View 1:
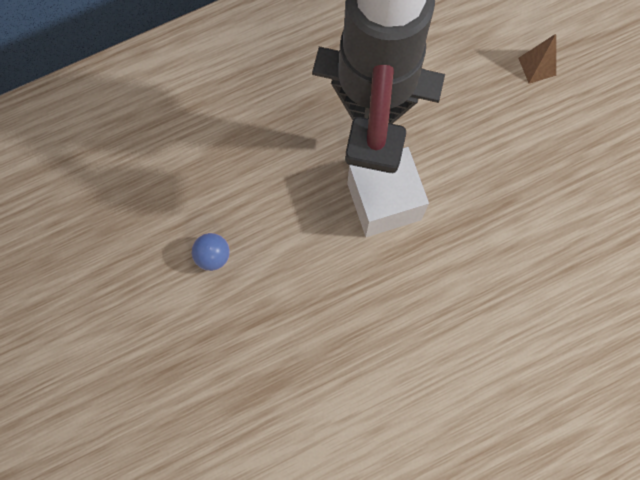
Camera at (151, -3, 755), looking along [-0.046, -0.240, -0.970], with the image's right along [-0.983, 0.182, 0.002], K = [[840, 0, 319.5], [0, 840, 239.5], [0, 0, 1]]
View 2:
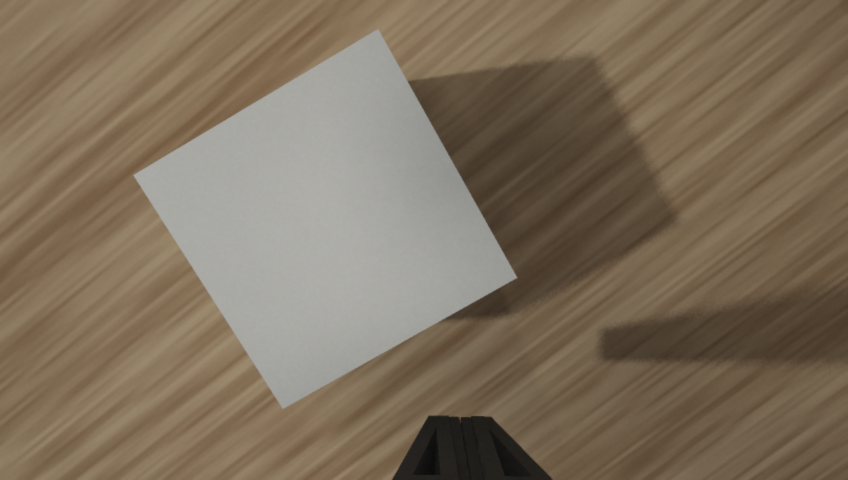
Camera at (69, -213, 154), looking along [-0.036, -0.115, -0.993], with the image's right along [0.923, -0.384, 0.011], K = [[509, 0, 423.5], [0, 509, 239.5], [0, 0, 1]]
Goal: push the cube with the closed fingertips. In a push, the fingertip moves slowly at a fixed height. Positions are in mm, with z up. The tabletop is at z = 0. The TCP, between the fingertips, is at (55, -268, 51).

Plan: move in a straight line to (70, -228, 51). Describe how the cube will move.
It slides, and turns counterclockwise by about 25° (seen from above).

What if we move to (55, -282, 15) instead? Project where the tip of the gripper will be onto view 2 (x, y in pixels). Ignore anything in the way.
(467, 417)

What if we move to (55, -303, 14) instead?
(493, 478)

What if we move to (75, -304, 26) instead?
(568, 478)

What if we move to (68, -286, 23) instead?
(518, 427)

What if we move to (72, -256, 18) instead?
(488, 318)

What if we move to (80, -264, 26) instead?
(532, 344)
